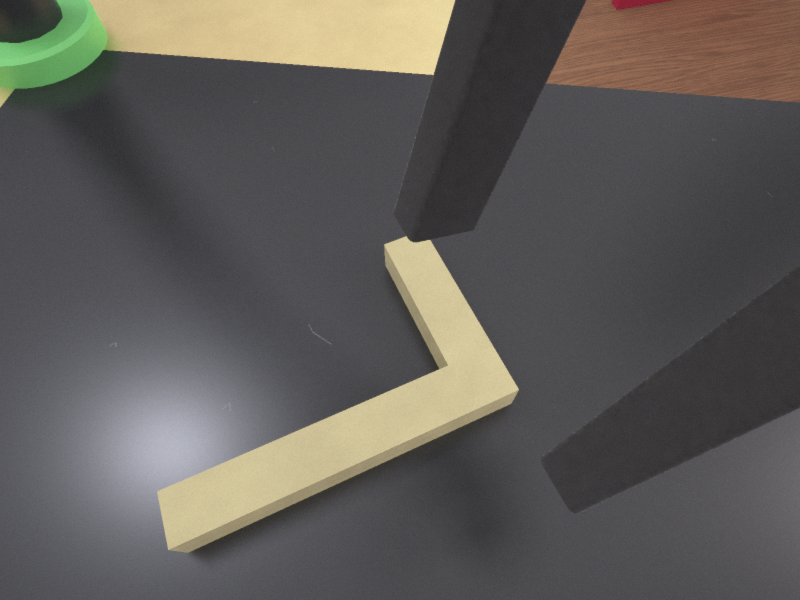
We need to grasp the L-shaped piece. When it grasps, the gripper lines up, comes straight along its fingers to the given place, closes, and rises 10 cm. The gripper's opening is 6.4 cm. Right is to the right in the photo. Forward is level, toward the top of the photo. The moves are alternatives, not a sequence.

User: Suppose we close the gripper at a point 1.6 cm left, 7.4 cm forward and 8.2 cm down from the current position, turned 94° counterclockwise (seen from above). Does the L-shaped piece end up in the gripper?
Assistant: No

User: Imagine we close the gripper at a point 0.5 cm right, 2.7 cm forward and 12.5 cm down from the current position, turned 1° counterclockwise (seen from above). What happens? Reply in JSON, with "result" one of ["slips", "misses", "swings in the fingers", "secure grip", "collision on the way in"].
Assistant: {"result": "collision on the way in"}

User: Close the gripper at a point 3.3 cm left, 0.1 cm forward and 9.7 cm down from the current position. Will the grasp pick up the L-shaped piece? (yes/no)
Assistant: yes

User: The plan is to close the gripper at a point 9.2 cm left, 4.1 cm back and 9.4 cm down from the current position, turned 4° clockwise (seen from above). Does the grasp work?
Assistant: Yes

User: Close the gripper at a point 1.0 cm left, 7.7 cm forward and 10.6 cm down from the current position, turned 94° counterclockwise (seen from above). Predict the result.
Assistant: A finger hits the table on the way in.

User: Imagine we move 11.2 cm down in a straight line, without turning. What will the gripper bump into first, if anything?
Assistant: The L-shaped piece

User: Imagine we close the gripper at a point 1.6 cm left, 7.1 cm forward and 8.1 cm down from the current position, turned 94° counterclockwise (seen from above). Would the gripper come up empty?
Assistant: Yes

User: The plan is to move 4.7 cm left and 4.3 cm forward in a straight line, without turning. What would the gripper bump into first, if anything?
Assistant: Nothing

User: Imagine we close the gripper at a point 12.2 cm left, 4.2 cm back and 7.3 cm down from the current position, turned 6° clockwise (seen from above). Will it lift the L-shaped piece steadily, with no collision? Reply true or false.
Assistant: false

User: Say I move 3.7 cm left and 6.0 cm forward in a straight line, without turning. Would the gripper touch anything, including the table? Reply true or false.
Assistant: false
